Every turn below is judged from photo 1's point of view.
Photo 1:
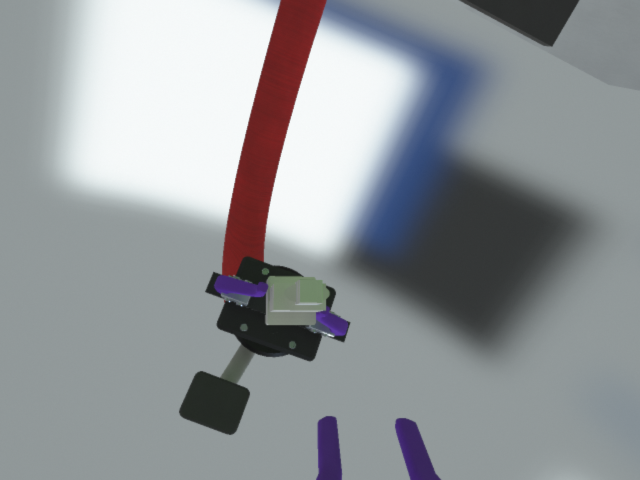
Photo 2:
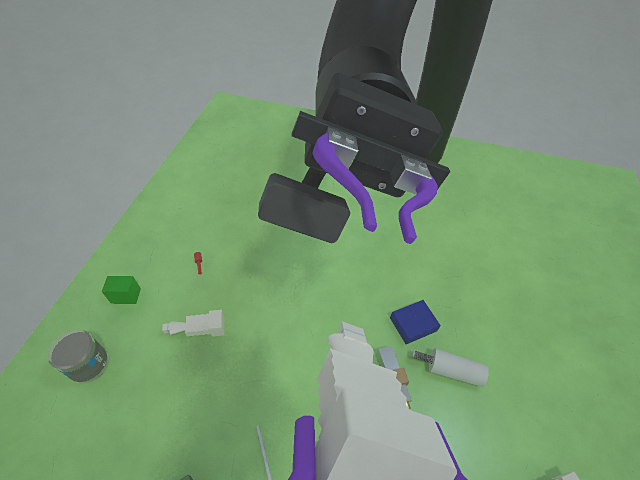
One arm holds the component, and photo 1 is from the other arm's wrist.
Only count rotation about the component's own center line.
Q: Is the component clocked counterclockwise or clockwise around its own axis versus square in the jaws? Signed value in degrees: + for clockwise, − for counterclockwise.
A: -19.5
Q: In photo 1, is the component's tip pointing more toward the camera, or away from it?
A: toward
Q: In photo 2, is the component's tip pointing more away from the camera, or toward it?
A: away
